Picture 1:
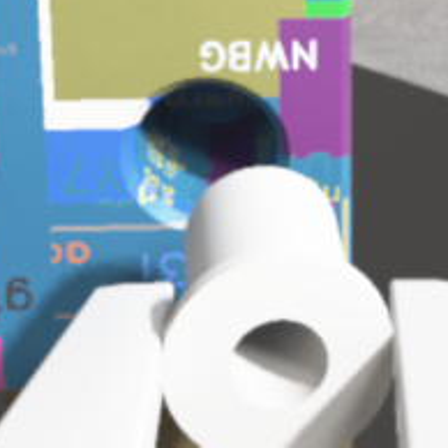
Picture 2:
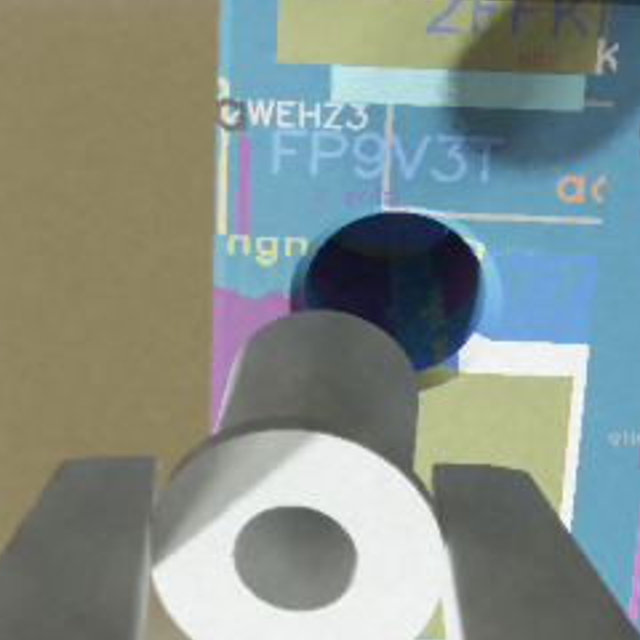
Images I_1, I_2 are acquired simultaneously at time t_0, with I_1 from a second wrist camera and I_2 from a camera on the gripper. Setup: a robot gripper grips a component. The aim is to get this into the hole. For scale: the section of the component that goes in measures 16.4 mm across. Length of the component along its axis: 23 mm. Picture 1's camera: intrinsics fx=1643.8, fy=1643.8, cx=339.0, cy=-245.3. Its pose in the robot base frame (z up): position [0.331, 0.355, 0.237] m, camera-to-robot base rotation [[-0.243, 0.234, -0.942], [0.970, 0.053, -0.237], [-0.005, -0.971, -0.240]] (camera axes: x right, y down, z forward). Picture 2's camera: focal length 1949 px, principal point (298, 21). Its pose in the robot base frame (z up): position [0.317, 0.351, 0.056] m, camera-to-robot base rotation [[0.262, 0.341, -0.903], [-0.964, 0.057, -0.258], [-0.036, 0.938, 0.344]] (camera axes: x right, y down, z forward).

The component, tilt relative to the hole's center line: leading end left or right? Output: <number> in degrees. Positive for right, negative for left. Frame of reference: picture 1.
-5
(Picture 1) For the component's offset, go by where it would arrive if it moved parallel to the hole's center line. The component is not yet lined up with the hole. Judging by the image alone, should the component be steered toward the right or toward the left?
Toward the left
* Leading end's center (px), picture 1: (260, 236)
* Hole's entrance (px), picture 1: (205, 155)
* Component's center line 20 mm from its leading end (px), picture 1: (276, 343)
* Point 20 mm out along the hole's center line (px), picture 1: (196, 245)
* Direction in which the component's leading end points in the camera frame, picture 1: [-0.12, -0.23, 0.97]
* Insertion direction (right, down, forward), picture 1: [-0.03, -0.24, 0.97]
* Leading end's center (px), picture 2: (323, 394)
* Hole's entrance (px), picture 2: (395, 301)
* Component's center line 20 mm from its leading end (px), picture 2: (299, 532)
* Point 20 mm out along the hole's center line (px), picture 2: (403, 414)
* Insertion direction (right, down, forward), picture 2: [0.01, -0.34, 0.94]
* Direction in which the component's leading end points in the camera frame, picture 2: [0.10, -0.35, 0.93]
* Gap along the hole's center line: 1.8 cm
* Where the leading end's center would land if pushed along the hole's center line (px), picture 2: (323, 295)
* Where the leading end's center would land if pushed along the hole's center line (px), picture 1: (262, 157)
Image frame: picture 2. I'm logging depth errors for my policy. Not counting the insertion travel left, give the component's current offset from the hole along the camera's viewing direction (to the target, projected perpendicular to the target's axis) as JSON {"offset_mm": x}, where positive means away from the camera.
{"offset_mm": -1}
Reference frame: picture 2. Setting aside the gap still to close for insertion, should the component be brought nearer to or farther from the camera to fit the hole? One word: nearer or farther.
farther
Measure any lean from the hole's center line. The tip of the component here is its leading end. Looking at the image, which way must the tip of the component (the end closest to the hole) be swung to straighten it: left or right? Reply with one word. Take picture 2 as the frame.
left
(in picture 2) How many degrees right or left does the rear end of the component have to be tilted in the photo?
5° right.
